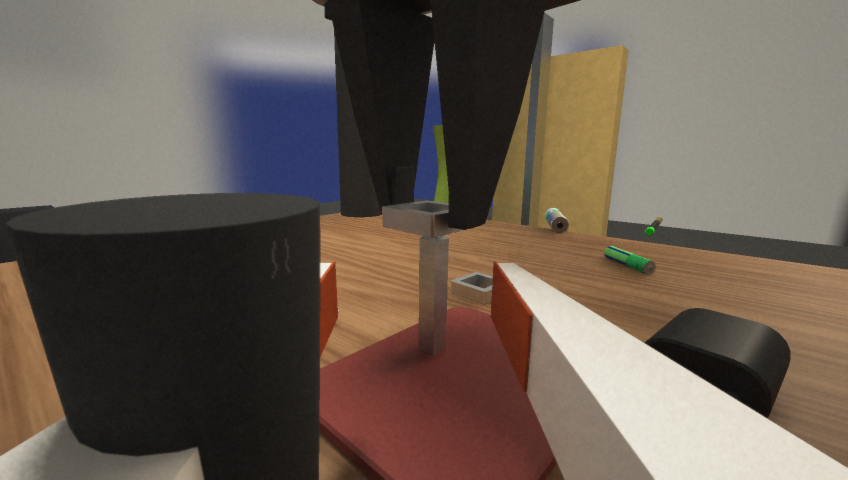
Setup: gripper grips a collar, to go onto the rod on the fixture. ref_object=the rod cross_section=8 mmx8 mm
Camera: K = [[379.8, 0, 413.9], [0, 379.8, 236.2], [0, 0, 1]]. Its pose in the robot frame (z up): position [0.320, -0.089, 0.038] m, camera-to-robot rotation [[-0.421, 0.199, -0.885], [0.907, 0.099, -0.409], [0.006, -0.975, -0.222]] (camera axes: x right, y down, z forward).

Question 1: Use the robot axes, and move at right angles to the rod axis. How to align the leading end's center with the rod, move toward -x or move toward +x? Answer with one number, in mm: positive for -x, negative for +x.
-0.3
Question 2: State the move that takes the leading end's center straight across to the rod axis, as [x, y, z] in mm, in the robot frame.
[0.3, 2.3, 0.0]
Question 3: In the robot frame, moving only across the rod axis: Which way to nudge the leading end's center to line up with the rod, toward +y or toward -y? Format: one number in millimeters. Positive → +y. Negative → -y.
2.3
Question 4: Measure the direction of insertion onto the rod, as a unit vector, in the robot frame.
[0.00, 0.00, -1.00]
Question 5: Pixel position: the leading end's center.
(429, 227)
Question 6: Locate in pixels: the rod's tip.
(434, 235)
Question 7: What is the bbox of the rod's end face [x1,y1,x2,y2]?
[423, 233, 444, 237]
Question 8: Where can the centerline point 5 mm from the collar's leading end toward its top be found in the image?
(429, 214)
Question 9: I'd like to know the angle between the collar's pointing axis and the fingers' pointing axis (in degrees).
0.3 degrees
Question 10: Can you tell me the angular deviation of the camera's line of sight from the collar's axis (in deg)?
78.4 degrees
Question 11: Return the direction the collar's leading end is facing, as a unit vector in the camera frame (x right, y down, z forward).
[-0.01, 0.97, 0.23]
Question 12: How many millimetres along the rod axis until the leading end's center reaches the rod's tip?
2.9 mm
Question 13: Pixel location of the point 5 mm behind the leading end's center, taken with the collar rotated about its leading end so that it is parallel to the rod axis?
(429, 214)
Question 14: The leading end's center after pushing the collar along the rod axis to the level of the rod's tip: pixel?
(429, 234)
